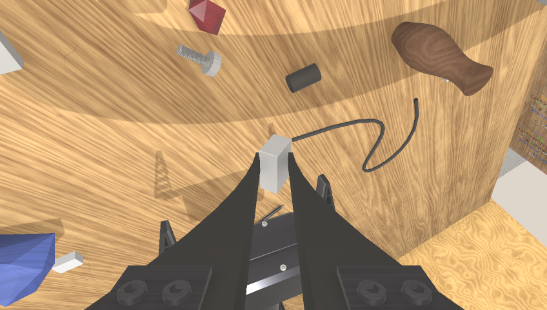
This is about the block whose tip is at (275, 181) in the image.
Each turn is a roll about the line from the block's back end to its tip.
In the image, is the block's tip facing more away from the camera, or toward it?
Away

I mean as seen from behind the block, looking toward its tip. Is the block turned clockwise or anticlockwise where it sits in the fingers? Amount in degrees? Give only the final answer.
27 degrees clockwise
